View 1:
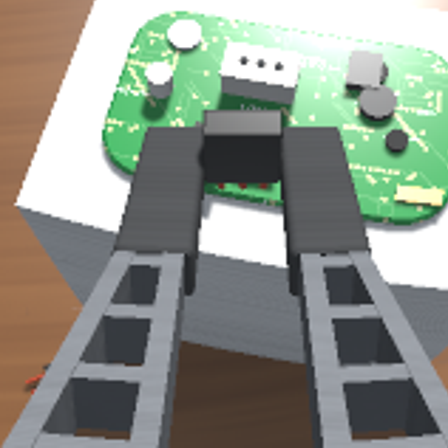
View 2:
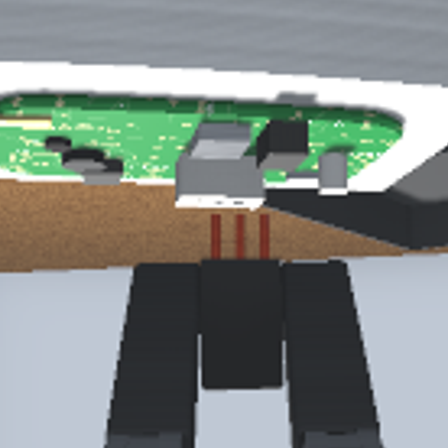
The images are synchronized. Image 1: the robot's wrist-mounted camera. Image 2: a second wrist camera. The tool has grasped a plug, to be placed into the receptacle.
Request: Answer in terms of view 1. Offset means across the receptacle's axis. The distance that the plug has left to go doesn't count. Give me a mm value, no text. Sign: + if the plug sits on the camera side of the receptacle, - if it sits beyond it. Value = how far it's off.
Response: 30.4

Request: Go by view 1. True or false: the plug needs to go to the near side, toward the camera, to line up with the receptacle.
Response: False

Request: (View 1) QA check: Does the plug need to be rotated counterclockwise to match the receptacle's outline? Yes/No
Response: No

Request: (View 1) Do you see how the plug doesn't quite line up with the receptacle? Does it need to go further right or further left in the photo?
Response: It needs to go further right.

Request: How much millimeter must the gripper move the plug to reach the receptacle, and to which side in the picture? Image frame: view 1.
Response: 2.8 mm to the right

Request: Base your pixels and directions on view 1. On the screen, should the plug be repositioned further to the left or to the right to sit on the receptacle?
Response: It should be repositioned further to the right.
